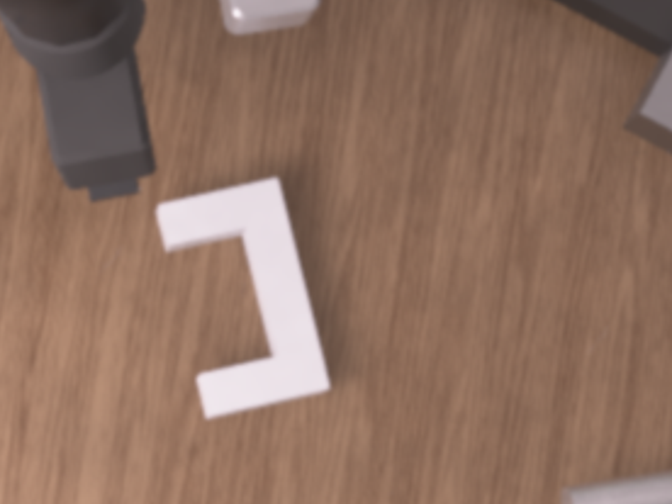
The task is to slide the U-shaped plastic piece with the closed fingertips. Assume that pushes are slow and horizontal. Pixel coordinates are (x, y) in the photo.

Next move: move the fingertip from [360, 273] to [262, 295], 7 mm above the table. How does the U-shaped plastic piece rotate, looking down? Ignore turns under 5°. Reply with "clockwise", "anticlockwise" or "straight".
straight
